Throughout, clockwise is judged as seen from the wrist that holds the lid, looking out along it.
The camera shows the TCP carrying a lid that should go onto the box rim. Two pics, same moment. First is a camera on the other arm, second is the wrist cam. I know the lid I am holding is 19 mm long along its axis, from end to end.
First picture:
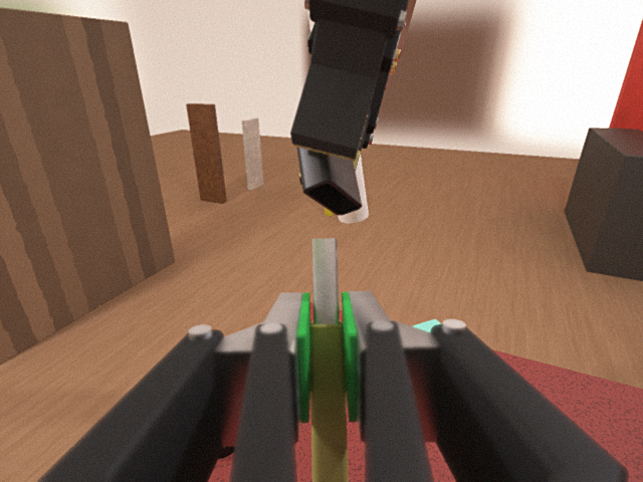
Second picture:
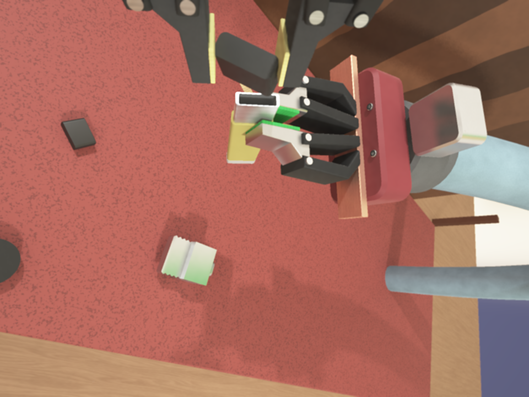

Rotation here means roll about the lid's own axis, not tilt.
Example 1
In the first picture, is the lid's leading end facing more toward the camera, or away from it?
Toward
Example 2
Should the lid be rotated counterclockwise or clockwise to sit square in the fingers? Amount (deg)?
Counterclockwise, 27°
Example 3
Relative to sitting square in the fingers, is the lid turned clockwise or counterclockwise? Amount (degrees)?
Clockwise, 27°
